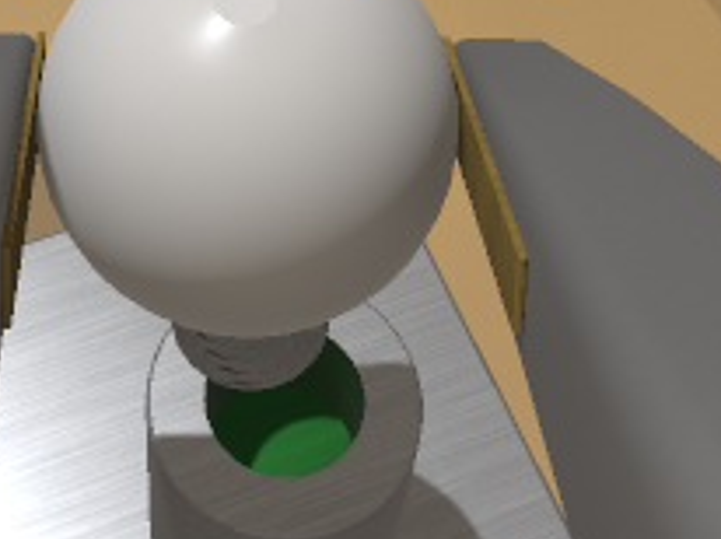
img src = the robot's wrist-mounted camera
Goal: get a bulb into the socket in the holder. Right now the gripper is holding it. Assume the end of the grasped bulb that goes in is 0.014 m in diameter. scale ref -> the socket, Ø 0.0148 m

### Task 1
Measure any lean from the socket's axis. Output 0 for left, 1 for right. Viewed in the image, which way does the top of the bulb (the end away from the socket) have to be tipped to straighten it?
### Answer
1
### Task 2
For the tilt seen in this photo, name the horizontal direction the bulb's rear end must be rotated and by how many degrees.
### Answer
Right, 2.0°
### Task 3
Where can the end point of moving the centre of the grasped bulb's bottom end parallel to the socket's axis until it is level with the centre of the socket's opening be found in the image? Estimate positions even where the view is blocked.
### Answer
(245, 399)
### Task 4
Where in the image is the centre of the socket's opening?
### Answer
(284, 398)
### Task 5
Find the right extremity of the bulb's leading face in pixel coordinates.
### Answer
(329, 322)
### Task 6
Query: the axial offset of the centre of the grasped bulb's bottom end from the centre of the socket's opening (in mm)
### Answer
16.9 mm
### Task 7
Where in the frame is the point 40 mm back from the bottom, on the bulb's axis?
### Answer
(245, 56)
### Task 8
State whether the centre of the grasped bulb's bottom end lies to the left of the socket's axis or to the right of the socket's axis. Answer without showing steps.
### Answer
Left
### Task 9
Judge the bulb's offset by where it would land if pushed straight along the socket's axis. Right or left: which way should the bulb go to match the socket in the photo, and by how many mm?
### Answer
Right, 3.6 mm
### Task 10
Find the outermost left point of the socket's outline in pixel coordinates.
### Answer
(204, 390)
